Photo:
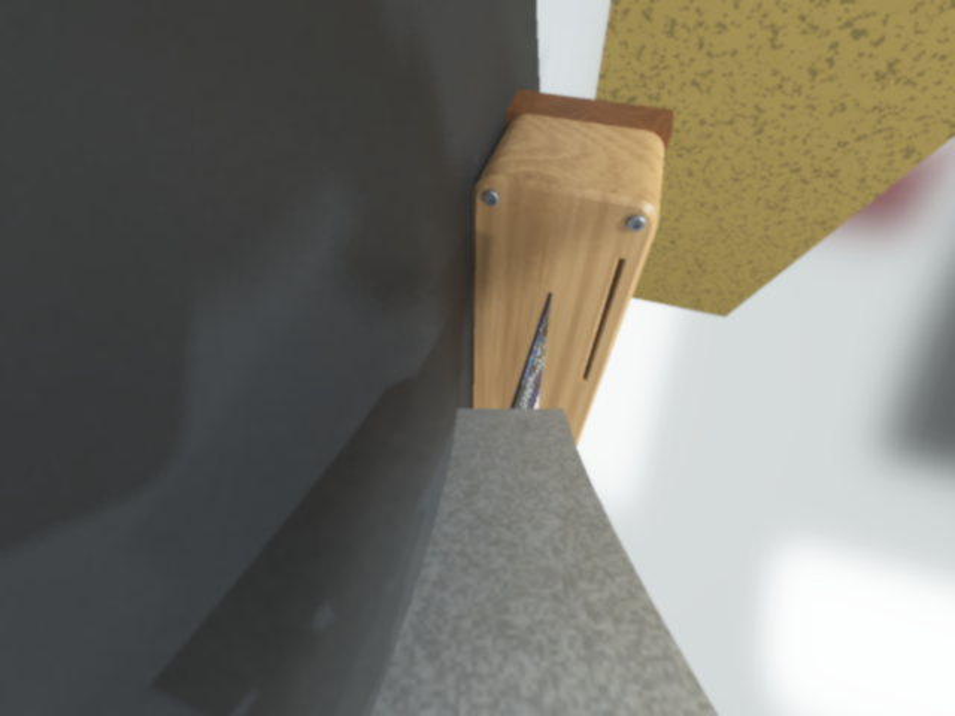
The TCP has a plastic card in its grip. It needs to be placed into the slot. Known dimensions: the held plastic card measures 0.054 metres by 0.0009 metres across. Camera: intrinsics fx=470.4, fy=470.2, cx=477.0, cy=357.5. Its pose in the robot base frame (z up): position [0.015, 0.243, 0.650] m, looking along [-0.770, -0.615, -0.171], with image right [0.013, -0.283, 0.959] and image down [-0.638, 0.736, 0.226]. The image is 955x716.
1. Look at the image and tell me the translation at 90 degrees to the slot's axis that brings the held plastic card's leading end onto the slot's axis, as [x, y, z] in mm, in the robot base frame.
[-1.6, 0.0, 14.3]
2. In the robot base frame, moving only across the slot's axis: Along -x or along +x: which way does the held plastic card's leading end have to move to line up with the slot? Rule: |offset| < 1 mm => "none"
-x
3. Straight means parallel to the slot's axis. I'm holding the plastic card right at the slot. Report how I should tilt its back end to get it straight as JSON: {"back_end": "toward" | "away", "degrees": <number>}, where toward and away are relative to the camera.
{"back_end": "away", "degrees": 8}
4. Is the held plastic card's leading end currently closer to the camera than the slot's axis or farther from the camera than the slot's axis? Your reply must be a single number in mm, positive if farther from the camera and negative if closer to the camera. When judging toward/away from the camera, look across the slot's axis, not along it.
-1.9
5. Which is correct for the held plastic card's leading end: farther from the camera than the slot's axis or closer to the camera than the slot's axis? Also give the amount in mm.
1.9 mm closer
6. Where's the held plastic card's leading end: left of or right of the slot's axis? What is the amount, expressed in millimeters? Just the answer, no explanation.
14.2 mm left
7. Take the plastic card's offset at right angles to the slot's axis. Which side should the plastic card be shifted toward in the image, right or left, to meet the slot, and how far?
Right, 14.2 mm
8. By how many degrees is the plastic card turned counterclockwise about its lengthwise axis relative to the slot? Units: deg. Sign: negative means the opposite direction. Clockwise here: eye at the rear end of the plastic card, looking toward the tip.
+3
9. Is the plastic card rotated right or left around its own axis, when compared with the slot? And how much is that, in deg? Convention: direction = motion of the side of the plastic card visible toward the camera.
3° left
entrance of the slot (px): (599, 328)
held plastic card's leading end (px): (540, 370)
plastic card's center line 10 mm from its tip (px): (533, 394)
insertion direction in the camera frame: [0.28, -0.74, 0.61]
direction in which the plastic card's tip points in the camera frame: [0.29, -0.64, 0.71]
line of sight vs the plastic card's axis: 43°
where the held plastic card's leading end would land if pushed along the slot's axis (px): (555, 315)
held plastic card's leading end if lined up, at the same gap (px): (589, 385)
